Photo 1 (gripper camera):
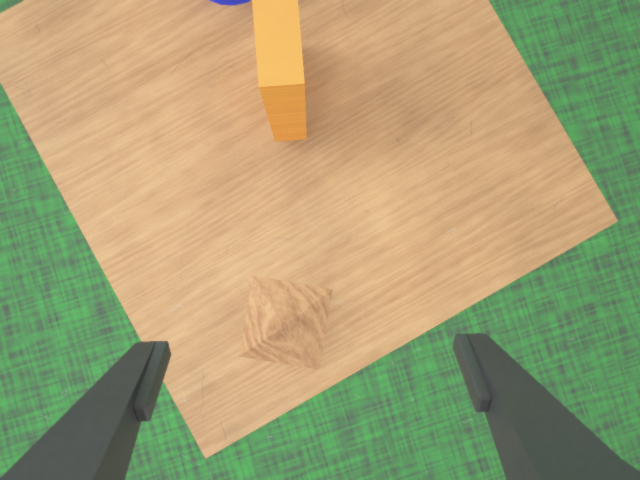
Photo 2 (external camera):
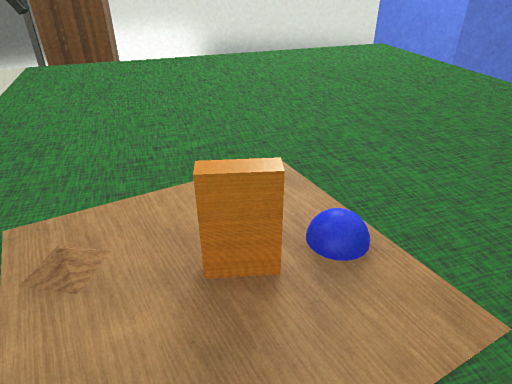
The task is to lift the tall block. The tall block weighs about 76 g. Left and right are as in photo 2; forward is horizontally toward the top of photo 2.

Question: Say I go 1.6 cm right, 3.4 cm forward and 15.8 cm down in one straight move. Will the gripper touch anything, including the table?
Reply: No
